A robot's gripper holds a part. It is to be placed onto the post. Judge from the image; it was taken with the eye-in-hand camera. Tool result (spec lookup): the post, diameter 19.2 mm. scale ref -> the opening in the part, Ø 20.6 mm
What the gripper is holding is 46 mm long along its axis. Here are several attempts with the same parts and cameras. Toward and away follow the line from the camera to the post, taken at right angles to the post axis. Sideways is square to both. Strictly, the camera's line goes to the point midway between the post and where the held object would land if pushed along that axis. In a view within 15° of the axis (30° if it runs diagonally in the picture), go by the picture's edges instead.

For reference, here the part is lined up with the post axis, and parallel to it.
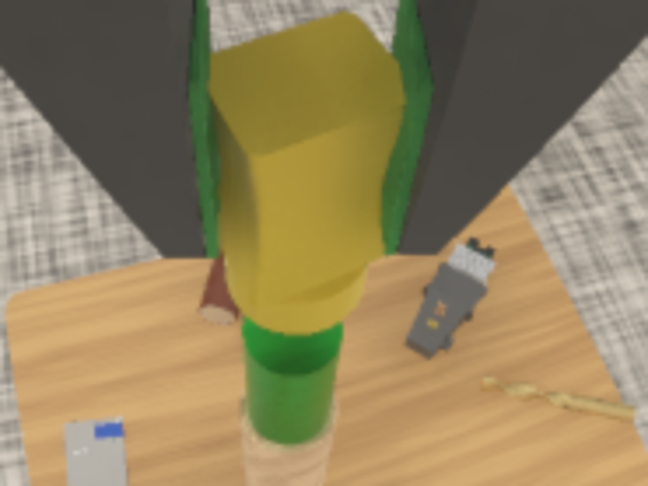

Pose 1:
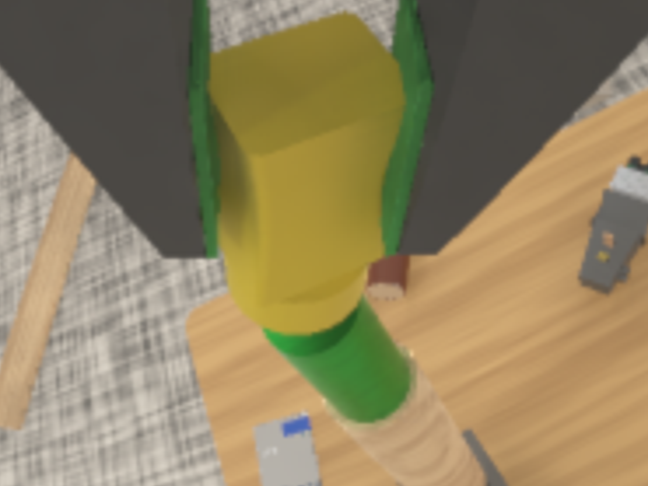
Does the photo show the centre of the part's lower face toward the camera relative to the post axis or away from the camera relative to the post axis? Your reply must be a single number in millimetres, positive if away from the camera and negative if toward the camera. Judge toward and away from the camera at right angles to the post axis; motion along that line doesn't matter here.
-1.4
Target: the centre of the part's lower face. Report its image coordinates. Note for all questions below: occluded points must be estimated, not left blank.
(296, 272)
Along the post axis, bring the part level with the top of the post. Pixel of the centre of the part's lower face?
(321, 306)

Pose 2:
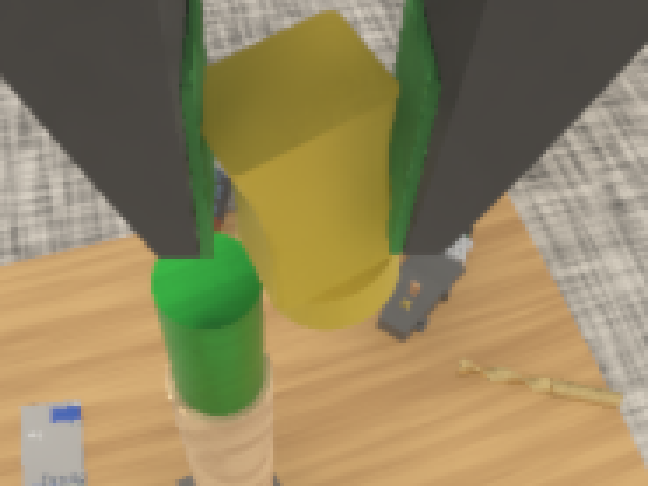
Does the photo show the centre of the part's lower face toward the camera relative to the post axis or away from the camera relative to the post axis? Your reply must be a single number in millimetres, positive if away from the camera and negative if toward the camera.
+0.9
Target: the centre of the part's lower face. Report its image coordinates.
(330, 267)
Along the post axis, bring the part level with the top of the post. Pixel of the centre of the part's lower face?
(329, 274)

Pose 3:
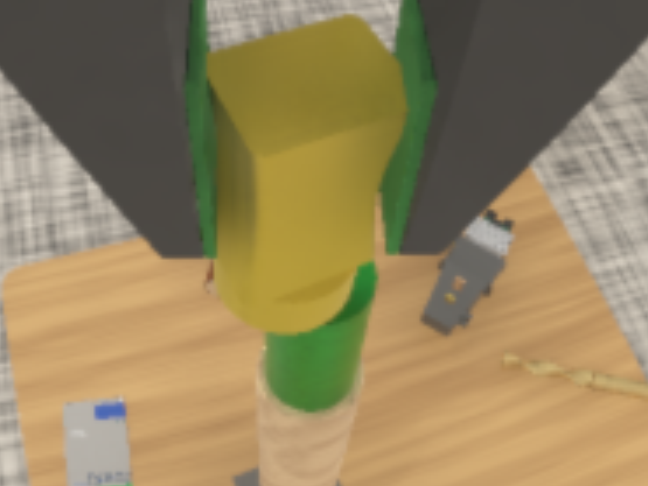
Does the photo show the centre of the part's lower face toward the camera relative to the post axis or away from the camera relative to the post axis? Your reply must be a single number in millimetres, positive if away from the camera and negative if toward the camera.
-0.6
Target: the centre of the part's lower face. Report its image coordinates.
(282, 272)
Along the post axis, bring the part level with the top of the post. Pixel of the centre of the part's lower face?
(282, 274)

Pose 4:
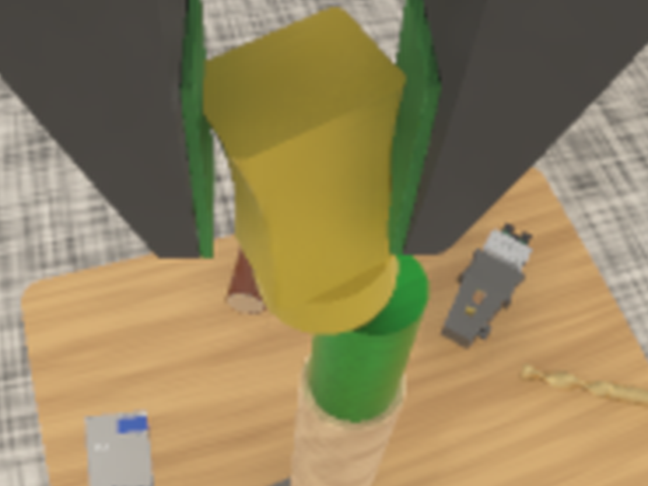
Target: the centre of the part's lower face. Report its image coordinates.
(327, 273)
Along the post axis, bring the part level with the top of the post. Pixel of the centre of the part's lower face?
(325, 283)
